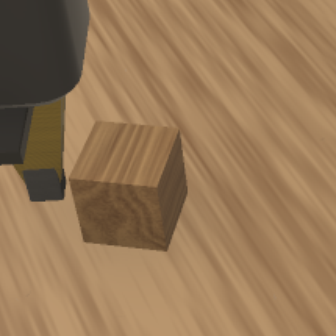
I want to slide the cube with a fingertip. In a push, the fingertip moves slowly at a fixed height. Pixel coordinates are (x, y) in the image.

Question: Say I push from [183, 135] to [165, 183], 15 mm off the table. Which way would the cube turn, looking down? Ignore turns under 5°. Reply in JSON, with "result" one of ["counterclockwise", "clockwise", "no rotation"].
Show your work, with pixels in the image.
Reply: In the image, it goes mostly down.
The center of mass is at [131, 185]. Projected to the push's height, it's at [132, 189].
The push's line passes right of the center of mass.
Pushing down, right of the center of mass, turns it clockwise.
Answer: {"result": "clockwise"}
